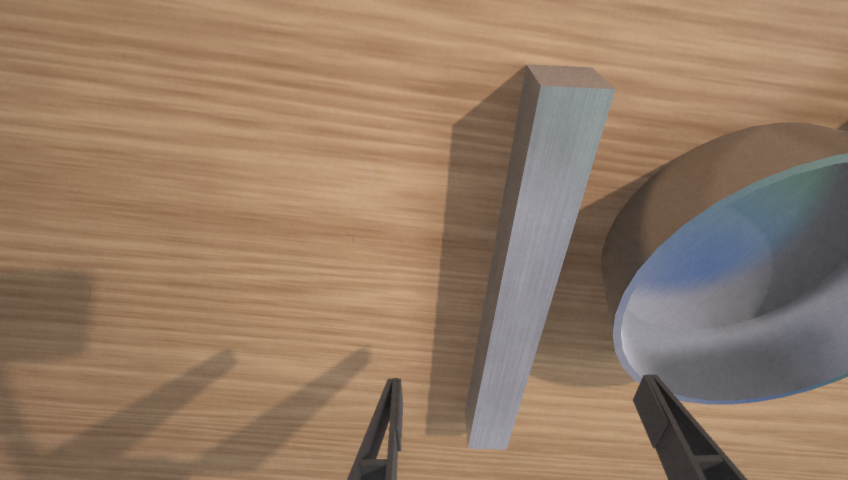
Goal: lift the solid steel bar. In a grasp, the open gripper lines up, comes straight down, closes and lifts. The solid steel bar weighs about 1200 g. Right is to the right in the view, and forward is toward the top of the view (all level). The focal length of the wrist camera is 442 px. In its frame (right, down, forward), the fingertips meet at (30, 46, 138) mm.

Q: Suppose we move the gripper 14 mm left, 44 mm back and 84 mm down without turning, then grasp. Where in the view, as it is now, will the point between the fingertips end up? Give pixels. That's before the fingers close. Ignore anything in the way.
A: (453, 299)

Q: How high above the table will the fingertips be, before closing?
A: 10 mm

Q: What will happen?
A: A finger hits the solid steel bar on the way in.
